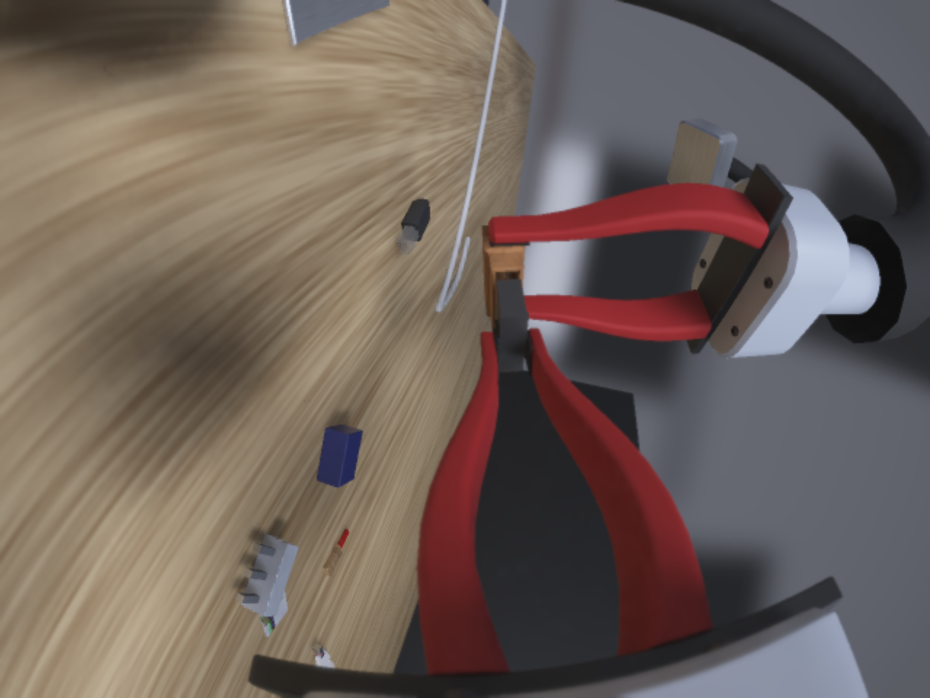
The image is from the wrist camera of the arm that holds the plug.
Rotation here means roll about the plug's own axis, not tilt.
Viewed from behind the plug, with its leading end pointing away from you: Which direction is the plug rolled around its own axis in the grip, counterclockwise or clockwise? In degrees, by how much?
0°

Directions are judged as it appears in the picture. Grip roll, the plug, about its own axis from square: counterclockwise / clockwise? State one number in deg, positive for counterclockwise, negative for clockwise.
0
